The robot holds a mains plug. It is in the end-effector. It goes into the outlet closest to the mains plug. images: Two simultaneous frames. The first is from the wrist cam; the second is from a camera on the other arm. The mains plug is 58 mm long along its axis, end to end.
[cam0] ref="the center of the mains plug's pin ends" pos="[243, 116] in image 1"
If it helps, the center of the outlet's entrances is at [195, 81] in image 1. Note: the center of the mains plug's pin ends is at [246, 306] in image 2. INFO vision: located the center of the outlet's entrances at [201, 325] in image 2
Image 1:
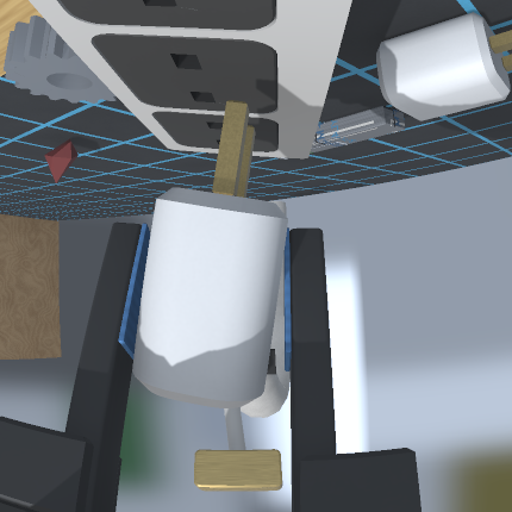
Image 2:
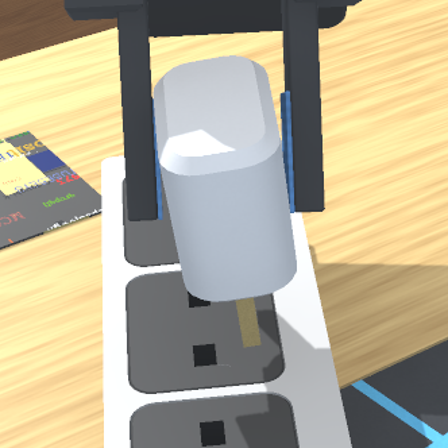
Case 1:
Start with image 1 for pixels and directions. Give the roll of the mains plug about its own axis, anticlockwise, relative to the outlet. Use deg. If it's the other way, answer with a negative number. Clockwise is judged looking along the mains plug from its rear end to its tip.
0
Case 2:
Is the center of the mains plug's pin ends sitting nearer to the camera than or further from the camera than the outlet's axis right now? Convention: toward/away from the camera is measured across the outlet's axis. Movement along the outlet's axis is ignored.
further
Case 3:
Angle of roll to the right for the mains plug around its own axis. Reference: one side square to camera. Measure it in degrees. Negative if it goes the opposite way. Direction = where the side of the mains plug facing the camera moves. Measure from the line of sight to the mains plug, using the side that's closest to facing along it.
-7
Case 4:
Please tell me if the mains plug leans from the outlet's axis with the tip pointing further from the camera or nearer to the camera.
nearer
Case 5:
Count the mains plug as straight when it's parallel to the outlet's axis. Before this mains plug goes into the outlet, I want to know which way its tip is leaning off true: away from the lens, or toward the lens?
Toward the lens
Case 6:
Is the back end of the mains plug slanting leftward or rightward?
It slants leftward.
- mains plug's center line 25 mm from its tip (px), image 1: [226, 230]
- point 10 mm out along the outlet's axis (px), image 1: [190, 124]
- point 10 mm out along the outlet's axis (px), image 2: [198, 292]
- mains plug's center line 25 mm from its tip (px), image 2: [233, 224]
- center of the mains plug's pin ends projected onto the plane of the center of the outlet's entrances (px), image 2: [248, 328]
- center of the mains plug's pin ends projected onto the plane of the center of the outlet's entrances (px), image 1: [245, 88]
